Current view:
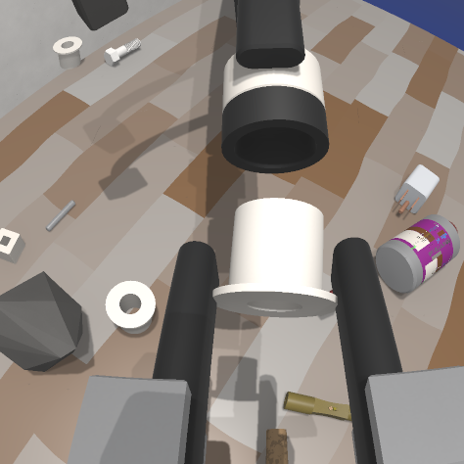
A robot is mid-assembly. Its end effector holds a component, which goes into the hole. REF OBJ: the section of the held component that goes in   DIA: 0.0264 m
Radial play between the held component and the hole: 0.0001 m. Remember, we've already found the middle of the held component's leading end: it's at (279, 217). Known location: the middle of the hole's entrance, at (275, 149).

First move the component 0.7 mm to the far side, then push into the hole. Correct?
No. Swing the component's rear end 5 degrees right and 3 degrees to the far side, pivoting on its leading end. Then make that move, and guide it straight in.
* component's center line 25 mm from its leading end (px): (274, 300)
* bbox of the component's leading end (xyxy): [235, 197, 323, 233]
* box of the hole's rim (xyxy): [234, 127, 316, 168]
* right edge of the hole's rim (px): (316, 147)
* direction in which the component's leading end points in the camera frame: [0.05, -0.92, 0.39]
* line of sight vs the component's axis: 67 degrees
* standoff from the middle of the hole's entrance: 23.6 mm
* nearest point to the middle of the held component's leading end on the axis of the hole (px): (278, 218)
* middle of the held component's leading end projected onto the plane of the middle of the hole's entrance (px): (276, 148)
